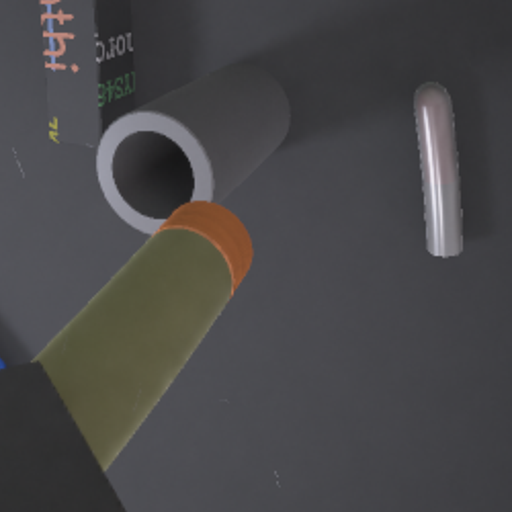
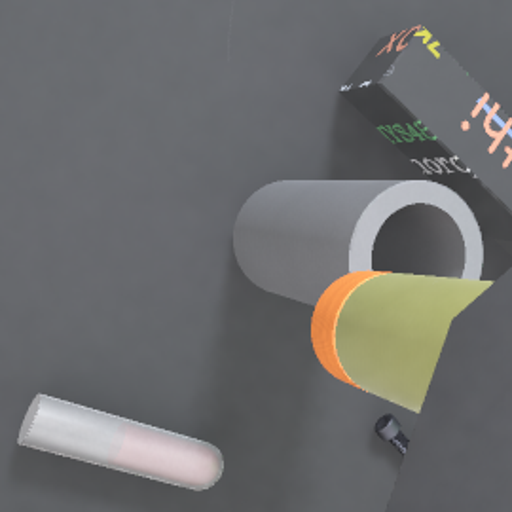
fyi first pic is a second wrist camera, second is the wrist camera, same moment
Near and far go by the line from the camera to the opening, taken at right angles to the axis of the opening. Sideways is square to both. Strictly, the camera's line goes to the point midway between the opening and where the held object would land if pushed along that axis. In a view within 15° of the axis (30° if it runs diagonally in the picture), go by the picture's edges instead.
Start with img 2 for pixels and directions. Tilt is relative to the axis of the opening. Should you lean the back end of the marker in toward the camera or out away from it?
away

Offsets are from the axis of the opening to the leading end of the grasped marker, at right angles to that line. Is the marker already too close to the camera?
Yes

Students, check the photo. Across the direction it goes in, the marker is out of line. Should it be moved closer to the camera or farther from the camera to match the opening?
Farther

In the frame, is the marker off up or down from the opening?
down

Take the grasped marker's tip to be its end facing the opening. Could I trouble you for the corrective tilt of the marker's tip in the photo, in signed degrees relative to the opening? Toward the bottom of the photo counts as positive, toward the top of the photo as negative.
-2°

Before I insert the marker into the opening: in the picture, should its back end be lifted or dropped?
Dropped

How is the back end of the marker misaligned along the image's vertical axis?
Tilted up
